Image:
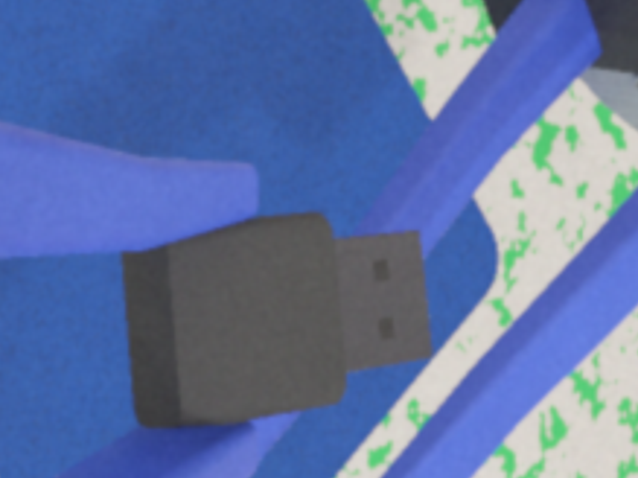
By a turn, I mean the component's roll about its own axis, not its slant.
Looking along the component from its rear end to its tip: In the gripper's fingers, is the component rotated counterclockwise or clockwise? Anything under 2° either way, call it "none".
Counterclockwise
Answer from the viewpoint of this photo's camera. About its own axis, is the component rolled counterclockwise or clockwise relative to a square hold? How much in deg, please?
8° counterclockwise
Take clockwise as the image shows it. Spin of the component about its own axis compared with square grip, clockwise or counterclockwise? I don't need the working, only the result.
Counterclockwise
